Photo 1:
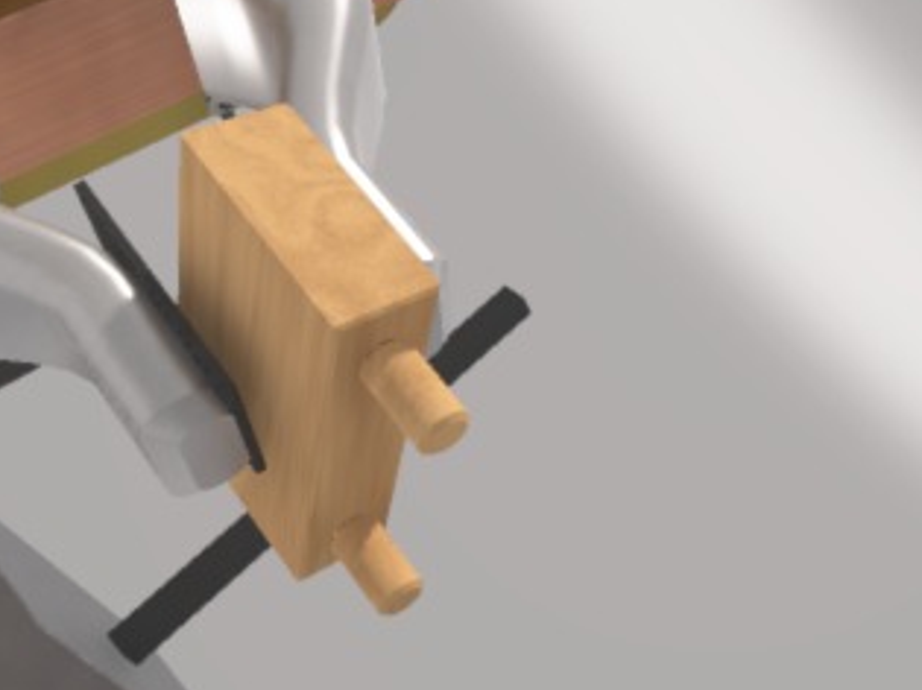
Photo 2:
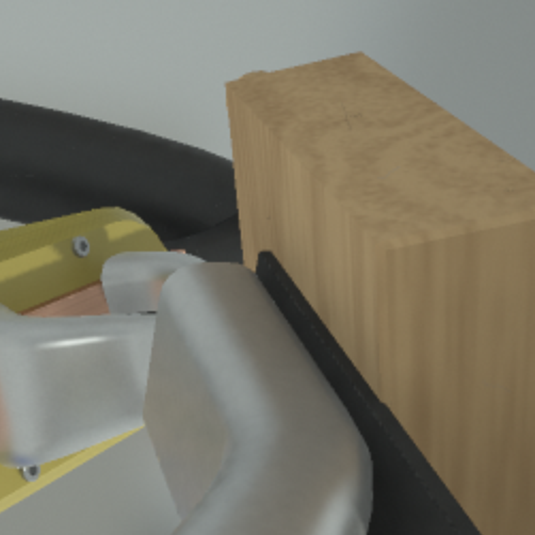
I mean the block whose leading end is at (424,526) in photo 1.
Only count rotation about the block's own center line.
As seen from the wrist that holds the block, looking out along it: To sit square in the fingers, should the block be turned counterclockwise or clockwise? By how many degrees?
Clockwise, 14°
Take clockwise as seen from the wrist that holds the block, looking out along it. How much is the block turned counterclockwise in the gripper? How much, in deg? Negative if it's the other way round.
14
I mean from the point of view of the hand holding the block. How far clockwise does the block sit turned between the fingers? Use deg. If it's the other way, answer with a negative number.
-14
